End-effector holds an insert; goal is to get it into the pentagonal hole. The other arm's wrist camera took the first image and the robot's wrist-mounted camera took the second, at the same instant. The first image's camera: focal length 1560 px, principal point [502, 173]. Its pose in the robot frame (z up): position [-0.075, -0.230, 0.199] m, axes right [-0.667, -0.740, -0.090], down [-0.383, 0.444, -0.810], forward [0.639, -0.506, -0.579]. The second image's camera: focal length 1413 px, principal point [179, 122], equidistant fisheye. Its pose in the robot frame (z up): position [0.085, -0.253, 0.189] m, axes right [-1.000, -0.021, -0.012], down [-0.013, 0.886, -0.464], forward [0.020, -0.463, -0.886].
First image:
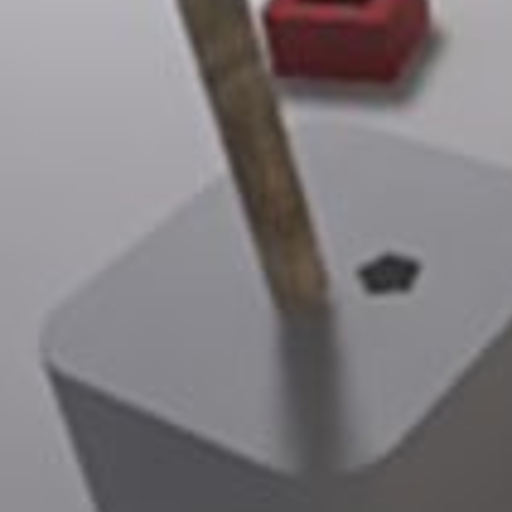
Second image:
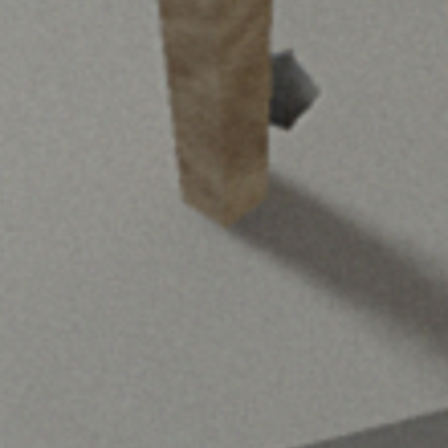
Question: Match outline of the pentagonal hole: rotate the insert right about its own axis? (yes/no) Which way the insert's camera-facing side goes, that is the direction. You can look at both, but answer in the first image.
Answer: yes

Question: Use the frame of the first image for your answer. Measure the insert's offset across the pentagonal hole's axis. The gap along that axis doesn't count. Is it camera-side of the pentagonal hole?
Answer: Yes.

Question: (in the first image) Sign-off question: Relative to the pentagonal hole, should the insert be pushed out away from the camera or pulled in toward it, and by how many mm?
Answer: Out away from the camera, 1.3 mm

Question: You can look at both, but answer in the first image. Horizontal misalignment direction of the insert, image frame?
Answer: left

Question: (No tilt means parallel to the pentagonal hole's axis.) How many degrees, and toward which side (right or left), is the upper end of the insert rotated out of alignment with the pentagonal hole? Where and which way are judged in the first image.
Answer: 4° to the left

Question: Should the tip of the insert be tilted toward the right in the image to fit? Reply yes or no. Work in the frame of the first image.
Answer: no
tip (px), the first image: [300, 295]
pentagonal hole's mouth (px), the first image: [389, 274]
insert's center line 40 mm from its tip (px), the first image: [230, 65]
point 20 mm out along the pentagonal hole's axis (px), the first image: [370, 163]
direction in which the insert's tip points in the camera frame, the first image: [0.15, 0.80, 0.59]
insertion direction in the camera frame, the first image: [0.09, 0.81, 0.58]
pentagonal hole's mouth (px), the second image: [275, 89]
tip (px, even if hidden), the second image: [223, 188]
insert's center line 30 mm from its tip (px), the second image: [217, 58]
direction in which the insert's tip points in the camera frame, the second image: [0.05, 0.41, 0.91]
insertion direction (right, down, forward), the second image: [0.01, 0.46, 0.89]
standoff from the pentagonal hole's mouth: 0.4 mm
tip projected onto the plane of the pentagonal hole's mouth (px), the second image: [223, 190]
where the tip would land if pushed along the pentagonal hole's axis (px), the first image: [301, 297]

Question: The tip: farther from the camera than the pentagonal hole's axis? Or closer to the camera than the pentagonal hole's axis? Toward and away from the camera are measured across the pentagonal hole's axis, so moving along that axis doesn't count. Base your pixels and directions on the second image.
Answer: closer

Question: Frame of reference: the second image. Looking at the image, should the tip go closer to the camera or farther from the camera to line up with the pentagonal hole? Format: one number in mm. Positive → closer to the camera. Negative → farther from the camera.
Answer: -12.5
